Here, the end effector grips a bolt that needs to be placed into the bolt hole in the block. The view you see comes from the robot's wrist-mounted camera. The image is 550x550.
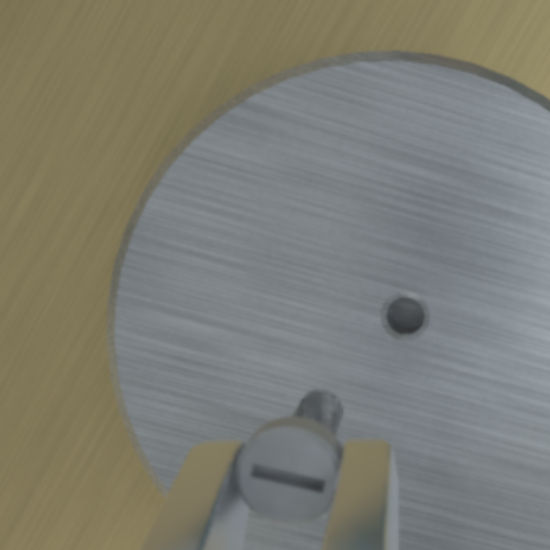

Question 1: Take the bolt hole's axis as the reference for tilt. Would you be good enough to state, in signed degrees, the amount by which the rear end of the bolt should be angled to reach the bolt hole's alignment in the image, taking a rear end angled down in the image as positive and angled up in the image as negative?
-7°
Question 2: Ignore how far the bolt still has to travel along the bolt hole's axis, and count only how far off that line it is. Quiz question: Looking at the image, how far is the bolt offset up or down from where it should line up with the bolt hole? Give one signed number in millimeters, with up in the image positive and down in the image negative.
-6 mm
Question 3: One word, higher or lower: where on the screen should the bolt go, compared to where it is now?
higher
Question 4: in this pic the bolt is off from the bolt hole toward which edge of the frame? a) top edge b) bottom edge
b
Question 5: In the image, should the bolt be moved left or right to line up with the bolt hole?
Right
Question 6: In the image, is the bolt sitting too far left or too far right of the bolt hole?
Left
